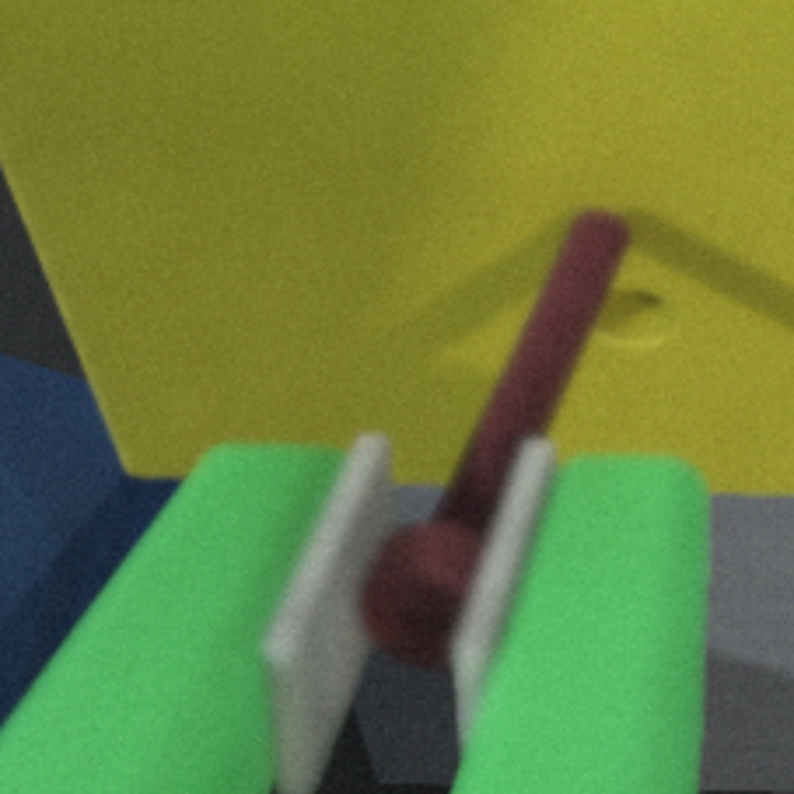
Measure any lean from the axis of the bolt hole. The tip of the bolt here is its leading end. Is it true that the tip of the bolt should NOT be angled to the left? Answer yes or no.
no
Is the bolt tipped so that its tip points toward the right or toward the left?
Its tip points toward the right.
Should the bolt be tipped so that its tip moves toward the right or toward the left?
Its tip should move toward the left.
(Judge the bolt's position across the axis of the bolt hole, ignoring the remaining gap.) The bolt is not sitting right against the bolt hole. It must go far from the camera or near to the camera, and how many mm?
Far from the camera, by 9 mm.
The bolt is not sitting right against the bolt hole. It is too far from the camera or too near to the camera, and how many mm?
Too near to the camera, by 9 mm.
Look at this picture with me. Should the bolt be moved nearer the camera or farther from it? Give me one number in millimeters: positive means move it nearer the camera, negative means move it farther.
-9 mm
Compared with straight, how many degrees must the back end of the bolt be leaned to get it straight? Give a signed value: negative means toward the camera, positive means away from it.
+13°
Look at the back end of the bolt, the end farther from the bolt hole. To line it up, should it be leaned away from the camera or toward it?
Away
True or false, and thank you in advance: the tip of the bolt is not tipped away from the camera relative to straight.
False
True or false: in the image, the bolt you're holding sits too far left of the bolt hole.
True
